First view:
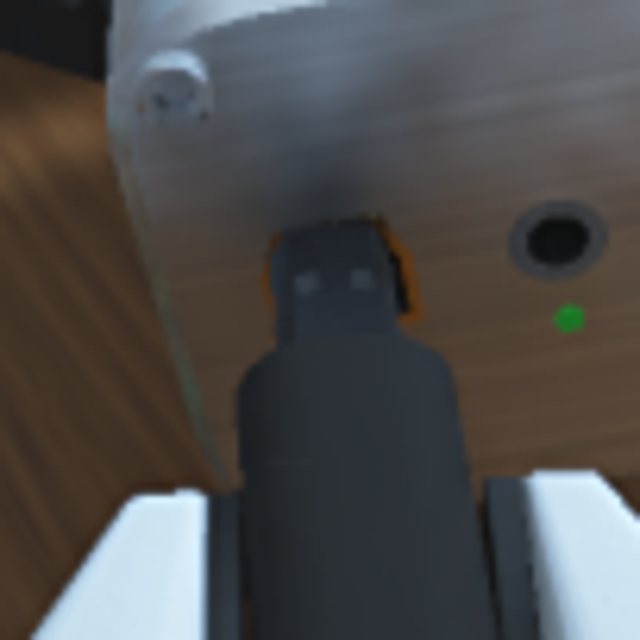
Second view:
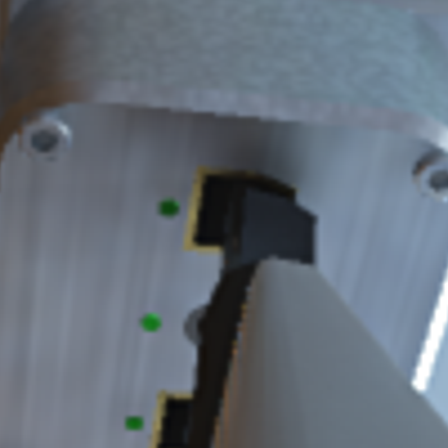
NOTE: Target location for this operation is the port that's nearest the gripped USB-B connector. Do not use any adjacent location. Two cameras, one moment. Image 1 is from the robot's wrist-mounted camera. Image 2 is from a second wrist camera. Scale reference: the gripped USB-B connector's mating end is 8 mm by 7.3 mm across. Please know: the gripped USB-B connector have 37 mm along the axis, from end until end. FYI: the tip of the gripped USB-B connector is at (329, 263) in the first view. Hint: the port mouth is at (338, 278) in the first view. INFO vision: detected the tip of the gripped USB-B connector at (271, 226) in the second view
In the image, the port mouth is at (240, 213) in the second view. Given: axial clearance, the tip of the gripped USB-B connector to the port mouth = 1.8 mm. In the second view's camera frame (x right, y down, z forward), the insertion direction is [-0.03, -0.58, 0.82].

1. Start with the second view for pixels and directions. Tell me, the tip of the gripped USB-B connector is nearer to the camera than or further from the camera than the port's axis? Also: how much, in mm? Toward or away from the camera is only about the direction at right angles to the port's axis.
Further, 0.3 mm
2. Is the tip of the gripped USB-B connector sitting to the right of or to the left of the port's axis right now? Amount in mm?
Right, 2.9 mm
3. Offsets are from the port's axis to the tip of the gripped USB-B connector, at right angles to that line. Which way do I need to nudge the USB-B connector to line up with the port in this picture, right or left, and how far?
Left, 2.9 mm
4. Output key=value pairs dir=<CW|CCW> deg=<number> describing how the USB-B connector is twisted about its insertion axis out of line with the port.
dir=CW deg=8
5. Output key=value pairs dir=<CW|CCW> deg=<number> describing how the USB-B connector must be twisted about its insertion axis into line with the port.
dir=CCW deg=8
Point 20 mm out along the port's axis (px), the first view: (355, 482)
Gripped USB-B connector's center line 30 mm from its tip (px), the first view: (372, 616)
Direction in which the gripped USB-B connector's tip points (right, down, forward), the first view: [-0.09, -0.62, 0.78]
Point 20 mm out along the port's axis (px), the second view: (248, 362)
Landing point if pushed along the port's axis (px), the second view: (270, 214)
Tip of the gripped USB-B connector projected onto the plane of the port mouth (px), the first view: (327, 247)
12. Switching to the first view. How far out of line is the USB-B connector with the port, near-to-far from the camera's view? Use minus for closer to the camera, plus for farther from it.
-2.8 mm
